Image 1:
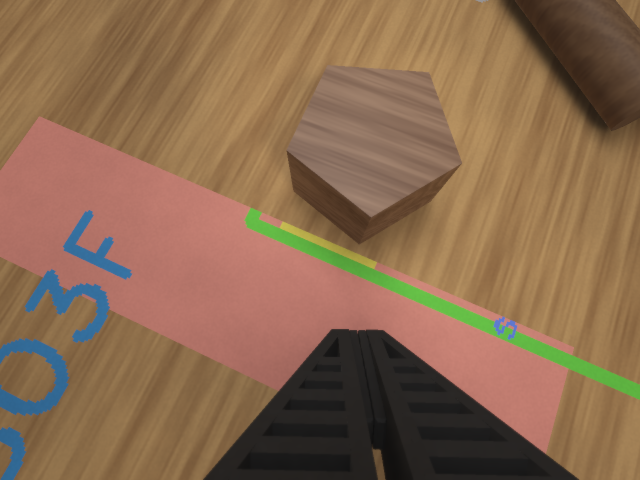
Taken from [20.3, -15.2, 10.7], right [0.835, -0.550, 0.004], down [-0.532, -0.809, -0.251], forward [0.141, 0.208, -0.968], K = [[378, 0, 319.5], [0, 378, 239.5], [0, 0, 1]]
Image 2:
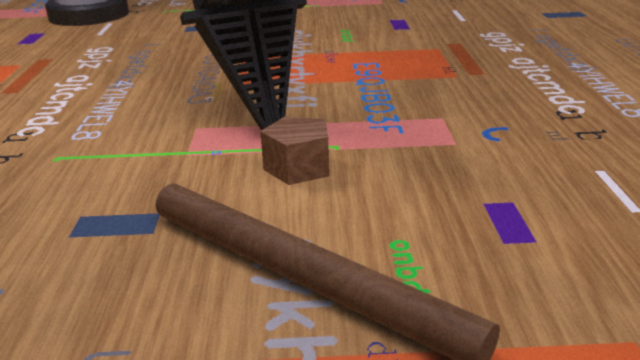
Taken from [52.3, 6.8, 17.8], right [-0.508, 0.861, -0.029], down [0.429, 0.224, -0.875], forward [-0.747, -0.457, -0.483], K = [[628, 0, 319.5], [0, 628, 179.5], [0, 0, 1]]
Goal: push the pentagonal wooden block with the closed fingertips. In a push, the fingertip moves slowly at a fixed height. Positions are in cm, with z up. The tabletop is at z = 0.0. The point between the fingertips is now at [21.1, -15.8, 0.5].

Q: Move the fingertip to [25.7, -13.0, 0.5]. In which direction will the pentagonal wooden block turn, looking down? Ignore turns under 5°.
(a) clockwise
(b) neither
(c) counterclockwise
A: c

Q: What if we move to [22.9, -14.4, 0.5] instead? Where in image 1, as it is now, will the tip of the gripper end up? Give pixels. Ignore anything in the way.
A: [381, 260]
